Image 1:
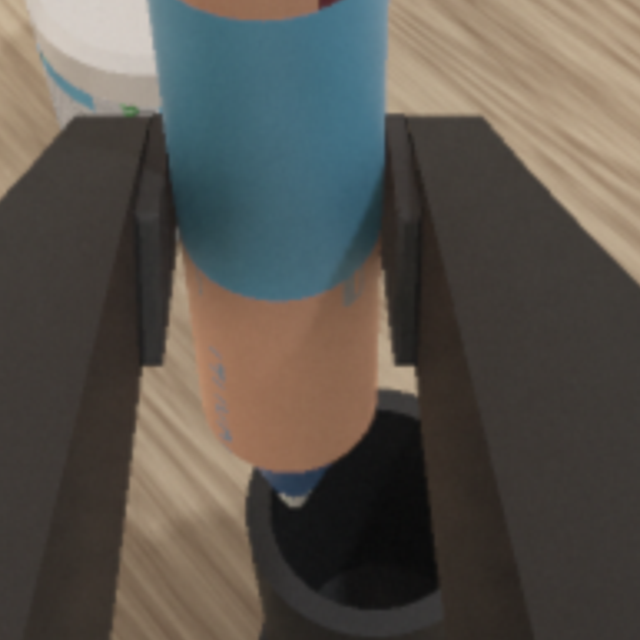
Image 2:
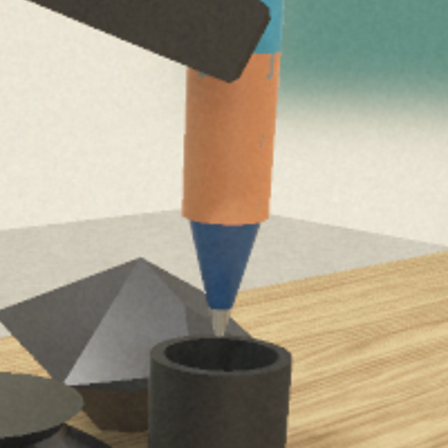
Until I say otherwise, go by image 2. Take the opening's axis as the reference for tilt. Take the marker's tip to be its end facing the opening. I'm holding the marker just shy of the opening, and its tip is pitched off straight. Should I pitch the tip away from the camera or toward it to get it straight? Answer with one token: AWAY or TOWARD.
TOWARD

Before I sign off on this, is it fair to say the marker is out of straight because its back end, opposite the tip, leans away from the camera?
No

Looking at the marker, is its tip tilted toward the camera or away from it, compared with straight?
away

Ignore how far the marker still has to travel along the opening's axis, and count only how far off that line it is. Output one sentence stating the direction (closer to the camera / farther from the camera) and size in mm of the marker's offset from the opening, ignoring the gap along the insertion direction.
The marker is 8 mm farther from the camera.

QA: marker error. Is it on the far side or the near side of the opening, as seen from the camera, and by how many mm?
Far side, 8 mm

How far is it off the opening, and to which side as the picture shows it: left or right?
1 mm to the left
